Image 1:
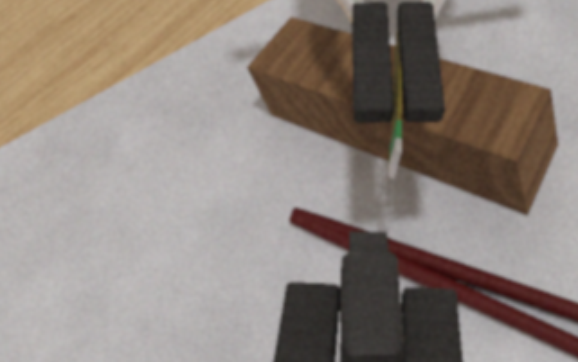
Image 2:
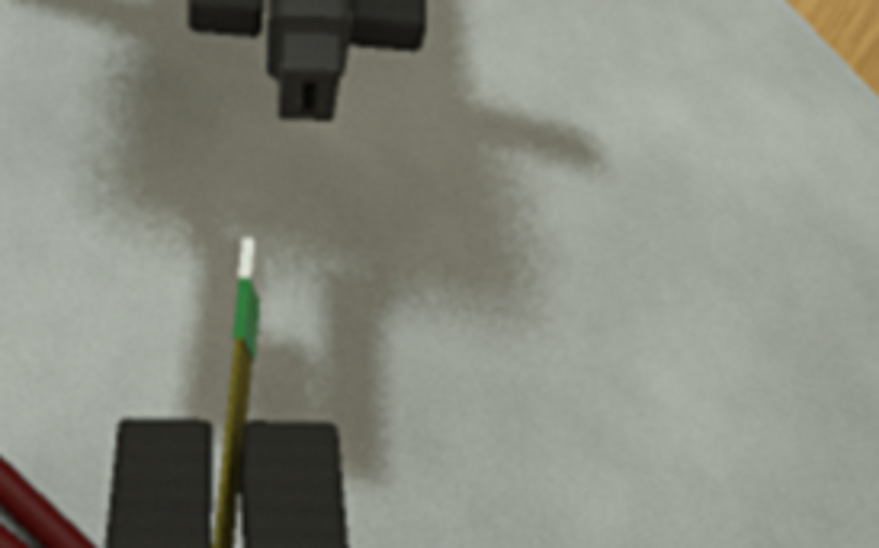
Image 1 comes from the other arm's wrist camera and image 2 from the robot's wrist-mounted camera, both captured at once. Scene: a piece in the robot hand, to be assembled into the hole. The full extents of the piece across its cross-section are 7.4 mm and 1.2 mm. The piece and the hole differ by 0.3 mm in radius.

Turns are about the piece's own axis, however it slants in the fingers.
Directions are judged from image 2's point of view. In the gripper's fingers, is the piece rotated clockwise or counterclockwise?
counterclockwise
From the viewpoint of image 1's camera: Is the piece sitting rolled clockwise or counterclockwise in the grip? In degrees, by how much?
10° clockwise
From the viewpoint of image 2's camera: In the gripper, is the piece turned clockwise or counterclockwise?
counterclockwise
